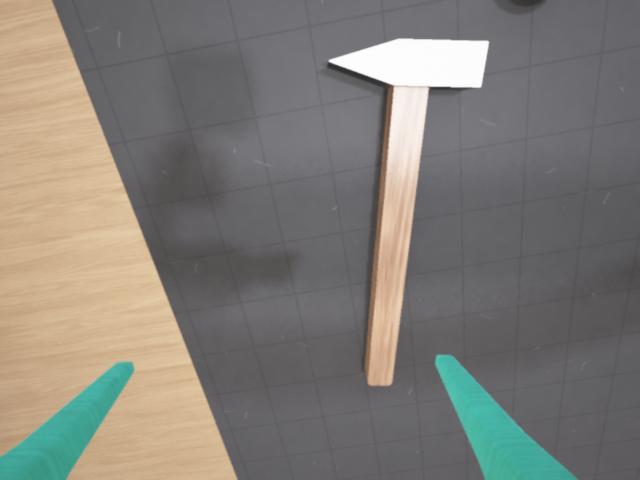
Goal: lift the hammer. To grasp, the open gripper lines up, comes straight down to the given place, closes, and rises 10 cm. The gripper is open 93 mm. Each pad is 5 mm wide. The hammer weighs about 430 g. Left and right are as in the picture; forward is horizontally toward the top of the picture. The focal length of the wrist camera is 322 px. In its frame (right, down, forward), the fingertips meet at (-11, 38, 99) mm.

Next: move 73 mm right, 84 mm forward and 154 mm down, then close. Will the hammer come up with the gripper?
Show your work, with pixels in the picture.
Open fingertips: (339, 99) and (477, 98)
Their height above the table: 14 mm
Way in: clear.
The fingers overlap it by 5 mm from their tips.
Width at the pads: 22 mm
Once gripped, the pads press on it head-on.
Weight: about 430 g
Center of mass: (411, 99), 3 mm horizontally from the middle of where it's gripped
The pads can hold that.
Answer: Yes.
